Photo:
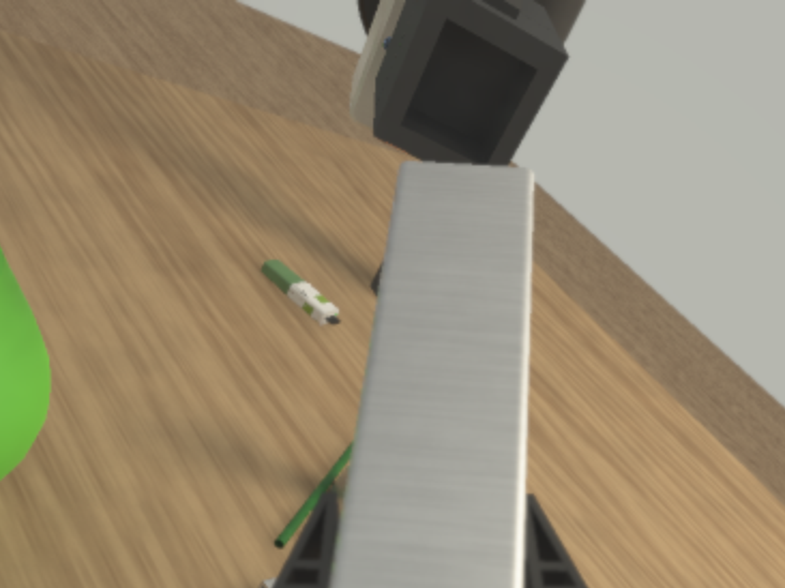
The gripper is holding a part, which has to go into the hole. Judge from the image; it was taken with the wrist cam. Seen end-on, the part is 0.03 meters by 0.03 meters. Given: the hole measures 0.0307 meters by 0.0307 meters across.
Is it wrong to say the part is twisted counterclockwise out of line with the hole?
No
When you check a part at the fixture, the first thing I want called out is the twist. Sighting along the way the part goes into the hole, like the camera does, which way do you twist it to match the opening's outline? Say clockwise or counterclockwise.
clockwise
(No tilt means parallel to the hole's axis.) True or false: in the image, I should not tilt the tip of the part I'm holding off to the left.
False
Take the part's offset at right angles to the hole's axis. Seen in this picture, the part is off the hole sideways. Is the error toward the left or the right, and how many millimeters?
Toward the left, 7 mm
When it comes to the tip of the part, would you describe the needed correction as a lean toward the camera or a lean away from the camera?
Away
